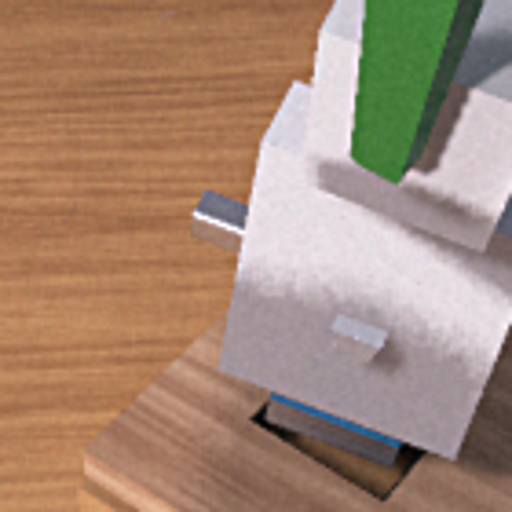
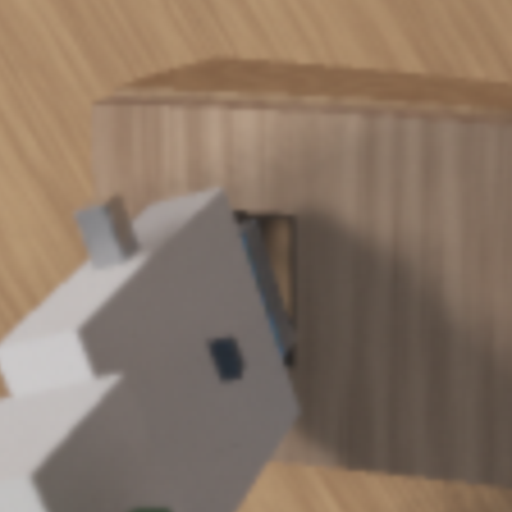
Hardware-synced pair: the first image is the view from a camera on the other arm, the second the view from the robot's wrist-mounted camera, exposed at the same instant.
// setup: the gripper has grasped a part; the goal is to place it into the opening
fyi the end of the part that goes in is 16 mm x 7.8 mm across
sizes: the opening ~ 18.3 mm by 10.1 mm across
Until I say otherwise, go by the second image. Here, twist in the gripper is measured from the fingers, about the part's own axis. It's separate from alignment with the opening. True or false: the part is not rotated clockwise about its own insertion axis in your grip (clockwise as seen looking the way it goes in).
True
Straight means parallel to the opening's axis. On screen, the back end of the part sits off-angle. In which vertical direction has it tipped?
Down
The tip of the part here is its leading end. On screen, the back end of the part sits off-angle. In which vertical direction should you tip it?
Up
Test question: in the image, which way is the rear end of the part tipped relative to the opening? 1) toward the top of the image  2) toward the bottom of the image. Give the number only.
2
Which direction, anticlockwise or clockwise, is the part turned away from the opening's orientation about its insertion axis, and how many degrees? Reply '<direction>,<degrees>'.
anticlockwise,16
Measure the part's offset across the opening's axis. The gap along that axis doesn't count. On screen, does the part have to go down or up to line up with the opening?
Down
